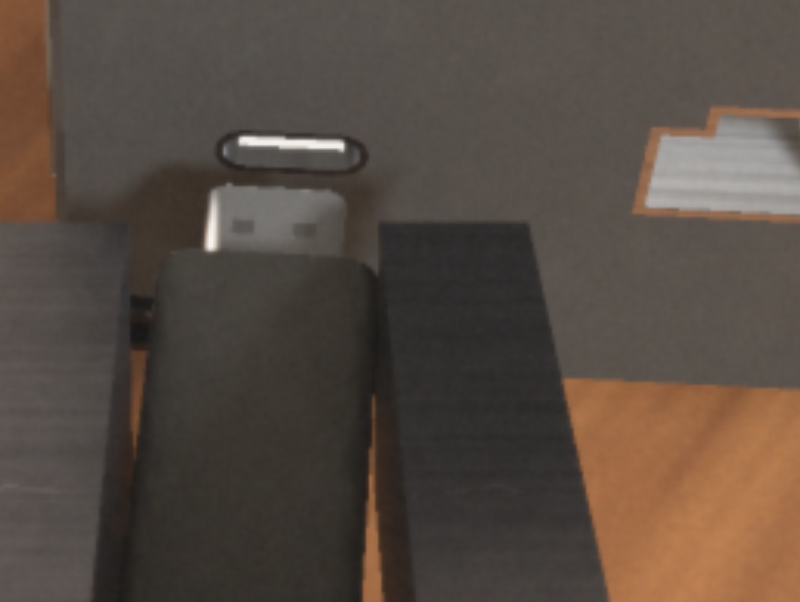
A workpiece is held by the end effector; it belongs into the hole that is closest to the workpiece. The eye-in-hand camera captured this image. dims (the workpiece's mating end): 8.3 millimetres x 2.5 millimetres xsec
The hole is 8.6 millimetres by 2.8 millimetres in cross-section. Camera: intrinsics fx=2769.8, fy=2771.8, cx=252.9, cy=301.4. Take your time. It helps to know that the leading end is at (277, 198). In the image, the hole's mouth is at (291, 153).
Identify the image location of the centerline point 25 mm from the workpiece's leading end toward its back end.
(246, 550)

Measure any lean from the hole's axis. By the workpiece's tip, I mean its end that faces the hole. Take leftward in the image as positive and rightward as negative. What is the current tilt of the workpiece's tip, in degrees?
-2°

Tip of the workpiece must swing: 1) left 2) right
1

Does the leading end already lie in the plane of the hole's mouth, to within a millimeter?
no

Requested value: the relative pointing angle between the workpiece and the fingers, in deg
27°

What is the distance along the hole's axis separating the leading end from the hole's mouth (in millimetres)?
7 mm

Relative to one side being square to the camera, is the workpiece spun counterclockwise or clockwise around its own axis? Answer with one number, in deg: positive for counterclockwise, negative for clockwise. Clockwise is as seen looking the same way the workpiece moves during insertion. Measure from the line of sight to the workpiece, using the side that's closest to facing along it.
3

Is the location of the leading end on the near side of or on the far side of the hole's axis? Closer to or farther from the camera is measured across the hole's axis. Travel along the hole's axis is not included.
near side

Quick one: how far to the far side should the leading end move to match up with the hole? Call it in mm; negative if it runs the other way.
4

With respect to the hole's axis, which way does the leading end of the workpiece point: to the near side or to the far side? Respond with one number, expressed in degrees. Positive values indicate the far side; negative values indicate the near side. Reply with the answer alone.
0

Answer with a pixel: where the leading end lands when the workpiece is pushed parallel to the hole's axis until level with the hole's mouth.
(280, 113)

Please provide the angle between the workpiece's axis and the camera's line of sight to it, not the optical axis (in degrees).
51°
